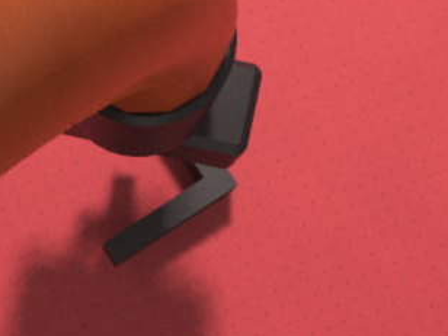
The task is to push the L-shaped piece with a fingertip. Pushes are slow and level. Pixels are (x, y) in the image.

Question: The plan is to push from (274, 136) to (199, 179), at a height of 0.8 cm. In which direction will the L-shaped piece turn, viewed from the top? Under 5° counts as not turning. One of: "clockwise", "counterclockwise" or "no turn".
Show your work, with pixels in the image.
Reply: In the image, it goes mostly left.
The center of mass is at (176, 190).
The push's line passes through the center of mass.
Pushing left, through the center of mass, slides it with almost no turn.
Answer: no turn
